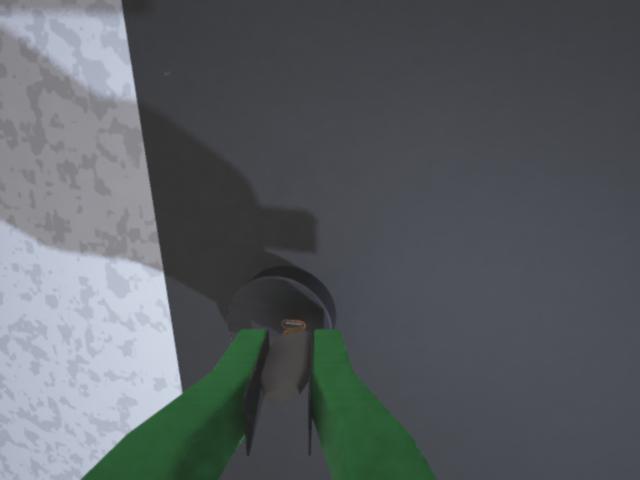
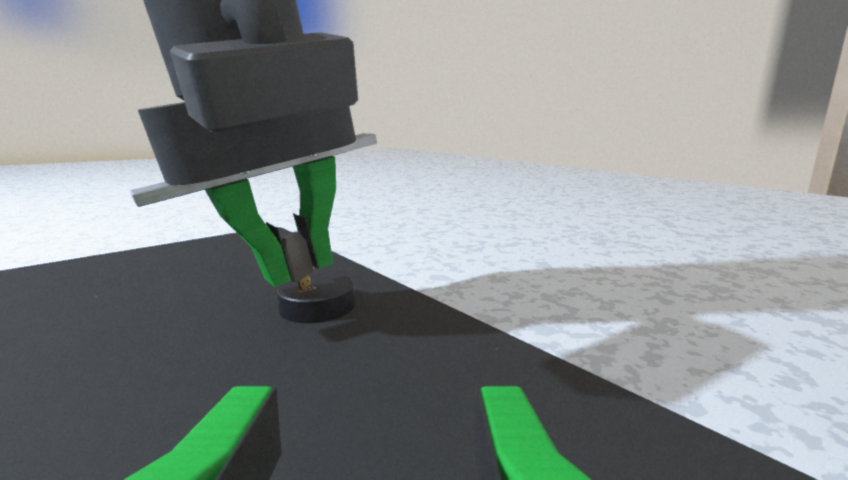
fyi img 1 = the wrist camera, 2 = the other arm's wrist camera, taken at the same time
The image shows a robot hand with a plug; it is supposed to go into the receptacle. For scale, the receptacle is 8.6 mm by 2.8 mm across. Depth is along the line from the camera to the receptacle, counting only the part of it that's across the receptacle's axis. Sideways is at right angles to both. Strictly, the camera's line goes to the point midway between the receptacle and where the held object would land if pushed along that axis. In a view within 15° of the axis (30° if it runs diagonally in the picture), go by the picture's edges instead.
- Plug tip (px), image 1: (293, 330)
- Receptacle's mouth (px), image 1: (293, 324)
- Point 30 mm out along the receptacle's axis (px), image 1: (264, 380)
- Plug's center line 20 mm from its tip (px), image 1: (287, 365)
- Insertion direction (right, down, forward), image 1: [0.18, -0.21, 0.96]
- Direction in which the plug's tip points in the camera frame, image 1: [0.00, -0.21, 0.98]
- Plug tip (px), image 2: (305, 287)
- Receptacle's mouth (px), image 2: (307, 289)
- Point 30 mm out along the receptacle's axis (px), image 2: (303, 238)
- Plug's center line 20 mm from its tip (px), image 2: (296, 255)
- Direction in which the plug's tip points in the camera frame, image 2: [0.14, 0.91, 0.38]
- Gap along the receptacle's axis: 0.8 mm
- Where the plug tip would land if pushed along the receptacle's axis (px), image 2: (305, 288)
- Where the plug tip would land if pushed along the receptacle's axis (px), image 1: (294, 329)
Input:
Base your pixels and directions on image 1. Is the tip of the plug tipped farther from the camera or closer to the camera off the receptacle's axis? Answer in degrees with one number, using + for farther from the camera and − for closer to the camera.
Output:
5
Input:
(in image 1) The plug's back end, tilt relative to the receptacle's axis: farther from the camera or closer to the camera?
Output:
Closer
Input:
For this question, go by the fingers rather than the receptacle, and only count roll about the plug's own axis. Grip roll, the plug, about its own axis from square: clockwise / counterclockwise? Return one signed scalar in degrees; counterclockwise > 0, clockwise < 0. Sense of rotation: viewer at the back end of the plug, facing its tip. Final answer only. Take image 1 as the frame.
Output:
17
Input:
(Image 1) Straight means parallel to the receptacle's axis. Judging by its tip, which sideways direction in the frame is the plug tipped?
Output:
Left
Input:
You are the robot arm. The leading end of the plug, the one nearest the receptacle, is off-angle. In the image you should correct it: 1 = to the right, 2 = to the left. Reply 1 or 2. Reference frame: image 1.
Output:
1
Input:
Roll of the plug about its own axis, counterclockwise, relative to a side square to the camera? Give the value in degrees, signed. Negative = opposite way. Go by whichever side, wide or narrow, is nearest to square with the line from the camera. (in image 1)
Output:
27
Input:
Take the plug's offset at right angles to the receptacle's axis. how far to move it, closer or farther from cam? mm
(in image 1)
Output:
closer, 1.6 mm
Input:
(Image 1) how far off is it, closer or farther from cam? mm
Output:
farther, 1.6 mm
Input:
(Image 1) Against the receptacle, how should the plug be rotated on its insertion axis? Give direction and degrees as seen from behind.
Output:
Clockwise 17°
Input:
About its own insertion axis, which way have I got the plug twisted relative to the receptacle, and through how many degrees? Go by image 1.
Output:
Counterclockwise, through 17 degrees.
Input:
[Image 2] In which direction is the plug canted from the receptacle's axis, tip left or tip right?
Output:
Right
